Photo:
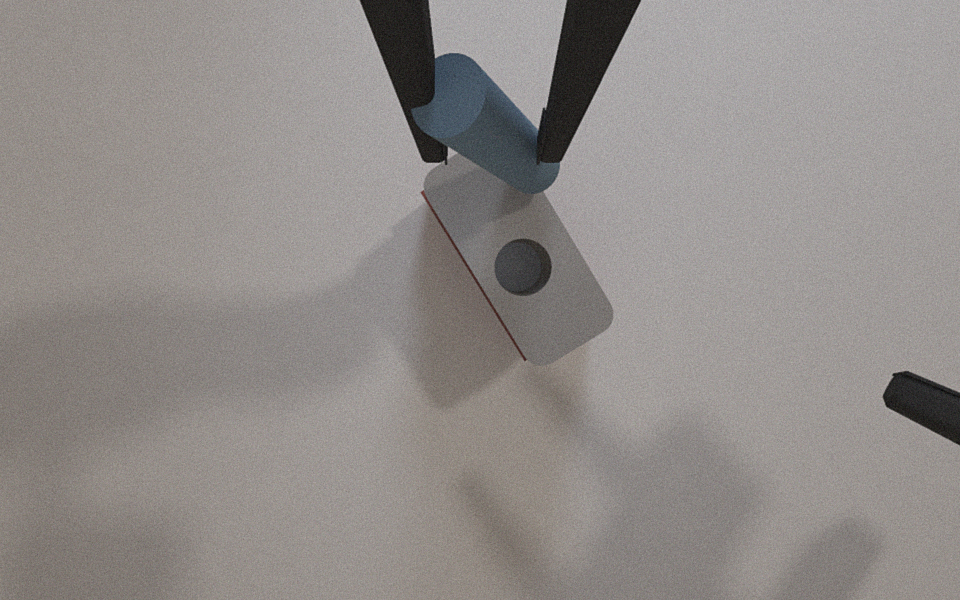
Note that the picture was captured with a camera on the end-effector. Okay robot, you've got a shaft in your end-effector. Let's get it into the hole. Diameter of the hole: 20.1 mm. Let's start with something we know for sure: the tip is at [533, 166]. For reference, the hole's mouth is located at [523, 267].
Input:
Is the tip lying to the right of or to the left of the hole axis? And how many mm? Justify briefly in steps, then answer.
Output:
Tip at [533, 166], hole at [523, 267]
Gap along the axis ≈ 7.2 mm
Pushed straight in, it lands at [531, 170]
Its miss has a component of 7.5 px to the right
Scale that way ≈ 2.88 px/mm
Offset = 7.5 / 2.88 = 2.6 mm
Answer: right, 2.6 mm
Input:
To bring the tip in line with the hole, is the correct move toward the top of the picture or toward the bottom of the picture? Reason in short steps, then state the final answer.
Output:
Tip at [533, 166], hole at [523, 267]
Gap along the axis ≈ 7.2 mm
Pushed straight in, it lands at [531, 170]
Its miss has a component of 96.7 px toward the top of the picture
Scale that way ≈ 2.9 px/mm
Offset = 96.7 / 2.9 = 33.3 mm
Answer: down
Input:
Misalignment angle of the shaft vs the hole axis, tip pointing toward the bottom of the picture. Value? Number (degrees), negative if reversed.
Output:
4
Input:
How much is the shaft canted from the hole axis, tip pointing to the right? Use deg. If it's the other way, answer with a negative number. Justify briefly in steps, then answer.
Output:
Tip at [533, 166]
50 mm back along its center line: [473, 117]
If it were straight, that would be at [555, 125]
The difference has a component of 81.7 px to the left
At about 4.23 px/mm, that's 81.7 / 4.23 = 19.3 mm
Its rear end leans asin(19.3 / 50) = 23° that way, so its tip points to the right
Answer: 23
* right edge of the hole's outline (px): [551, 267]
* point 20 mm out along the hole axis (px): [528, 267]
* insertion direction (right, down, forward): [0.00, -0.07, 1.00]
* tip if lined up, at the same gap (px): [524, 267]
